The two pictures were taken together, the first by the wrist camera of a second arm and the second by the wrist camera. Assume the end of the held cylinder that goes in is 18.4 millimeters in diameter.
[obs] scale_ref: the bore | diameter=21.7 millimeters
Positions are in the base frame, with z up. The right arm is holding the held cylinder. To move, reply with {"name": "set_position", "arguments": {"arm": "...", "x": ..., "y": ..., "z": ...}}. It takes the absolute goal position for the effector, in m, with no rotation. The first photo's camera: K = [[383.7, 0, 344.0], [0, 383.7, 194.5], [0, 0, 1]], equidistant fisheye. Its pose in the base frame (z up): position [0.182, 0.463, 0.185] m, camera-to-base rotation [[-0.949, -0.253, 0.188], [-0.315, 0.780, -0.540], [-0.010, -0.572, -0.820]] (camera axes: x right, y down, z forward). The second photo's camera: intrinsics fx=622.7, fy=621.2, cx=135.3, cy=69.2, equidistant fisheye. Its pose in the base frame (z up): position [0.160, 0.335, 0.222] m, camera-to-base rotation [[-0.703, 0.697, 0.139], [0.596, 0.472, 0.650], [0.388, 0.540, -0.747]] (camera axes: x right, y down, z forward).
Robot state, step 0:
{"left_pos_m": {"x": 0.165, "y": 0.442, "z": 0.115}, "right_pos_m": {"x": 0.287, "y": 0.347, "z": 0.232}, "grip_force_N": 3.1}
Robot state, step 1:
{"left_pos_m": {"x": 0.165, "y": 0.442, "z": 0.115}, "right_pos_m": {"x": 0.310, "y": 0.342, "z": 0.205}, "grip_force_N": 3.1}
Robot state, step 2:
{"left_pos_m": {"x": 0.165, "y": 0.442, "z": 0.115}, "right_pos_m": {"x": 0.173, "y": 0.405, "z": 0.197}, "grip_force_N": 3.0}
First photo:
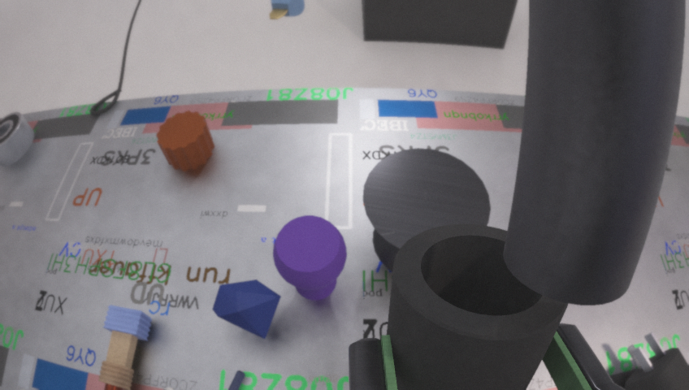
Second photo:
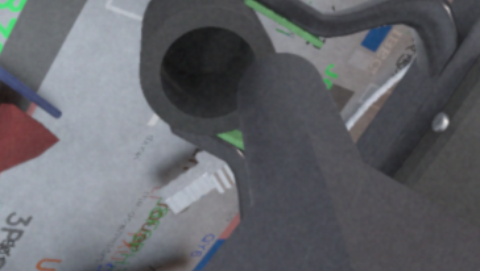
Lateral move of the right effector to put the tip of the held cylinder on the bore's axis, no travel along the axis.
{"name": "set_position", "arguments": {"arm": "right", "x": 0.183, "y": 0.397, "z": 0.191}}
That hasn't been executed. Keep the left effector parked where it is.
{"name": "set_position", "arguments": {"arm": "left", "x": 0.165, "y": 0.442, "z": 0.115}}
